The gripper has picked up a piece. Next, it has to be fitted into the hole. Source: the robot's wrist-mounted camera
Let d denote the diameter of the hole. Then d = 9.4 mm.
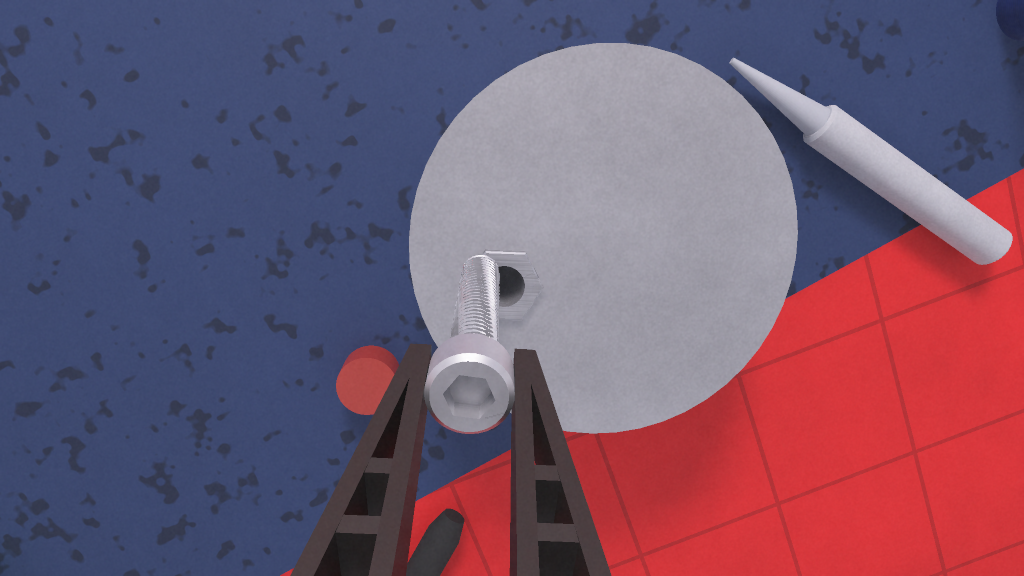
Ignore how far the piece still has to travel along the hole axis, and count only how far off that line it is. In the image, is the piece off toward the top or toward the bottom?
Top

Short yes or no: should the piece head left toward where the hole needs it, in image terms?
No

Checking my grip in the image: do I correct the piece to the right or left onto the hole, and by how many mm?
Right, 5.5 mm

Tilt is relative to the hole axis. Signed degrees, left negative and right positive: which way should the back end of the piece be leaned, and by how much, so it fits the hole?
+4°

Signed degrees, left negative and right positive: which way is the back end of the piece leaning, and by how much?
-4°

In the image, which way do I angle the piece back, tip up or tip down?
Tip down
